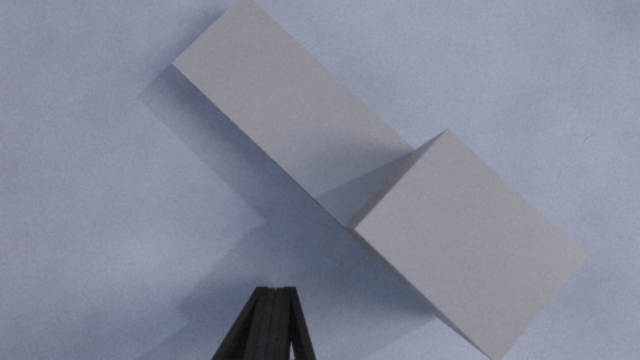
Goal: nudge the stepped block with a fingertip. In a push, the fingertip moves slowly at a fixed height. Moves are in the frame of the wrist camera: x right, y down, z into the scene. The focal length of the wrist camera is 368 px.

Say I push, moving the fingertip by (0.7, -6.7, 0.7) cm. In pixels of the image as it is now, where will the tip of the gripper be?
(301, 94)

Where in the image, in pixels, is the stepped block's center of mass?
(387, 191)

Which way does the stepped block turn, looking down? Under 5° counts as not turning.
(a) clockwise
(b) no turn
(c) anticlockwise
a

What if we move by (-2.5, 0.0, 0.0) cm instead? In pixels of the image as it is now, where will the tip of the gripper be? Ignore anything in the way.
(192, 309)
